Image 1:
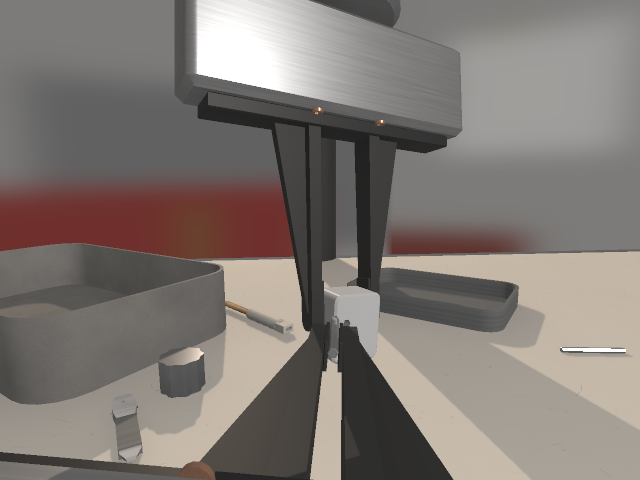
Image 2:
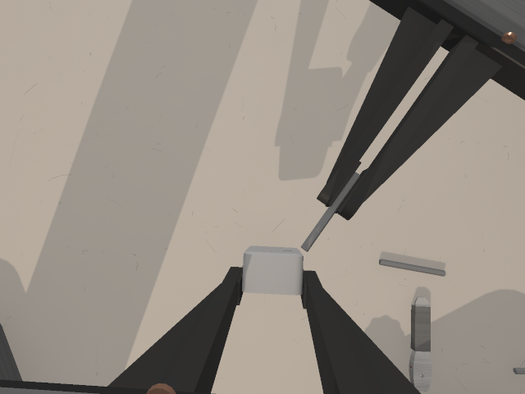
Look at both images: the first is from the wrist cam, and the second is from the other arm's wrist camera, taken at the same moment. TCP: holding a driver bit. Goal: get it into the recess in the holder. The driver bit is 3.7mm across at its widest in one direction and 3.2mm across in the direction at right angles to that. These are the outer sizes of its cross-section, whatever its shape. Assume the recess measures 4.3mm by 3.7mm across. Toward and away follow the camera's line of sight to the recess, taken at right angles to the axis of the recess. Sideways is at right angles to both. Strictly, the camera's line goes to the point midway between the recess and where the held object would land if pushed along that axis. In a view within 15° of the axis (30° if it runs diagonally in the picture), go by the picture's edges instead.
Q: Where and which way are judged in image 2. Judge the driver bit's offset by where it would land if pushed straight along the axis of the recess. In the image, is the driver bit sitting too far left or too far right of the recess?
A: Right
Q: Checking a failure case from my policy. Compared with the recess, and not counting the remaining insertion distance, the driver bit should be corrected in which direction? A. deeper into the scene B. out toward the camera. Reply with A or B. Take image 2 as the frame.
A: A
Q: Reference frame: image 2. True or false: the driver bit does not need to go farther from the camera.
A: False
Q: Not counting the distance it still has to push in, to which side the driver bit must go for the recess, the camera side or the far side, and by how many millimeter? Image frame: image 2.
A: To the far side, 2.4 mm.
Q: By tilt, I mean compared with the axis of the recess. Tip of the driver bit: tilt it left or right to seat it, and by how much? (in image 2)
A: Right by 33°
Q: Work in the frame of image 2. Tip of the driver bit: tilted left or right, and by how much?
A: Left by 33°
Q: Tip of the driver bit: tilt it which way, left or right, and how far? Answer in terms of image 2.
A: 33° to the right
